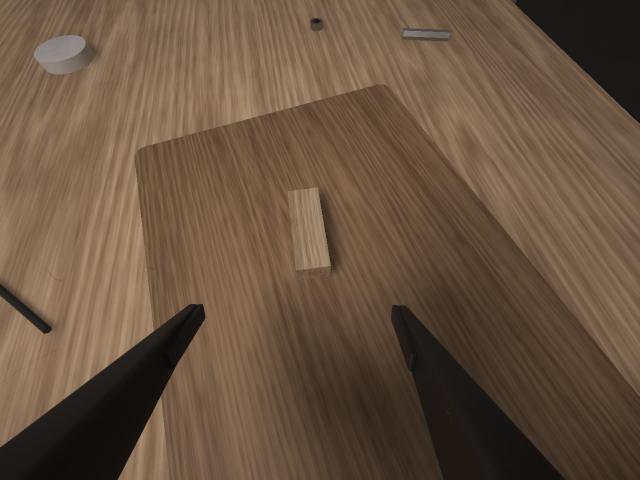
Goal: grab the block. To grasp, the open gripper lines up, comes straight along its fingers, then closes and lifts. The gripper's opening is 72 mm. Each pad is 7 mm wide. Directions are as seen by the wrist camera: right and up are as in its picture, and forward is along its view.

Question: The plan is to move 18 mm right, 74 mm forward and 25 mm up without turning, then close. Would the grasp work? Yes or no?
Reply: Yes

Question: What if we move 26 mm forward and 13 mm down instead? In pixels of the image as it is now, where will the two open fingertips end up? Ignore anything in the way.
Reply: [227, 323] and [377, 324]

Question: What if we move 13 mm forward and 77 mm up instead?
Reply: [217, 125] and [383, 124]

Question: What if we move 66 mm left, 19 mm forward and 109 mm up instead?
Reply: [77, 60] and [235, 59]

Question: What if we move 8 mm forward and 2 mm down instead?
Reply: [213, 309] and [386, 311]

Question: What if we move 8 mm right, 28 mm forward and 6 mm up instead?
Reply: [244, 284] and [392, 285]

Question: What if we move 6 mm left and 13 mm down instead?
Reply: [190, 343] and [376, 345]

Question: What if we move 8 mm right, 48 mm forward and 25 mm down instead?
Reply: [254, 332] and [383, 333]
